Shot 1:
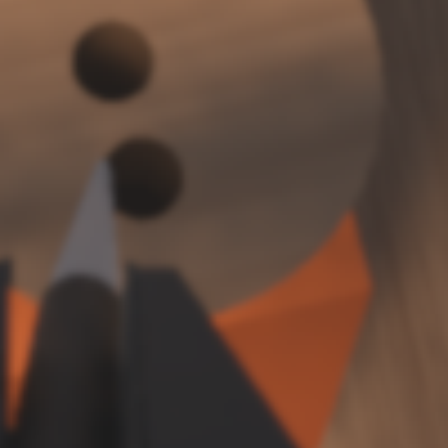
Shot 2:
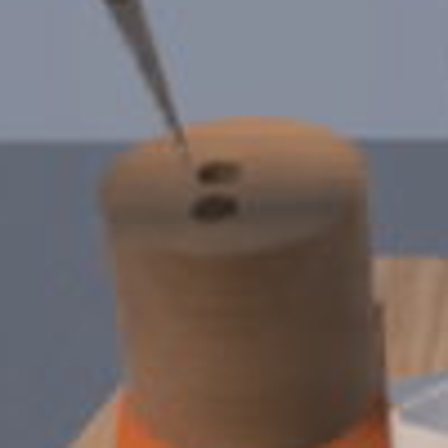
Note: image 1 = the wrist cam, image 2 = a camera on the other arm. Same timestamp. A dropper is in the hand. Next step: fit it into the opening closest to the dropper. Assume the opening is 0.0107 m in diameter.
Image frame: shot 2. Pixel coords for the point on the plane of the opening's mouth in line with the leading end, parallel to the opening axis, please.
[192, 206]
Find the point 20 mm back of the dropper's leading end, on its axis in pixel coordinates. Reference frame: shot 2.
[161, 96]
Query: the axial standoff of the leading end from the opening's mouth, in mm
12.1 mm
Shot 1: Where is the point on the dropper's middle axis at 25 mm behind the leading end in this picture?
[93, 225]
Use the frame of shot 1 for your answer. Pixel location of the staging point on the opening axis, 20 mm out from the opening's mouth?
[147, 157]
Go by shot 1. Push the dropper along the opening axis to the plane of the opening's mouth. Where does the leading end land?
[101, 177]
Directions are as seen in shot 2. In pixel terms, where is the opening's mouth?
[214, 208]
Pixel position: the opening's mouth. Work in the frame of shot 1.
[141, 178]
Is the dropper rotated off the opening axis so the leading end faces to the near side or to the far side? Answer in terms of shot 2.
far side
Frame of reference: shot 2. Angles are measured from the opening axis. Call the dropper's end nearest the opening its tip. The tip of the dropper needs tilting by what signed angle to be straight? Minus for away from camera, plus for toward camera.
+19°
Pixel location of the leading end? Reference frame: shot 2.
[186, 157]
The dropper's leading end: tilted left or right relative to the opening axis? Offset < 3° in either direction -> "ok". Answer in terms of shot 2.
right
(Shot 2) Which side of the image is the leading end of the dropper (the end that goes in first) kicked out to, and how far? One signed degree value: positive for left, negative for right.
-10°
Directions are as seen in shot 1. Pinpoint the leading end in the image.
[102, 165]
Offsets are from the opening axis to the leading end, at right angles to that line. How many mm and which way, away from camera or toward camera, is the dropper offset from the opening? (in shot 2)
2.0 mm away from the camera.
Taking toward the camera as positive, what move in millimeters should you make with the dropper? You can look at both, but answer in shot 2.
2.0 mm
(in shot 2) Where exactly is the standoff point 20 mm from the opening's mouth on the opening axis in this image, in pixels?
[204, 127]
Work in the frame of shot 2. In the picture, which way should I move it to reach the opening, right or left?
right
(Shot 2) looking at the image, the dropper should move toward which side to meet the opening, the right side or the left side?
the right side
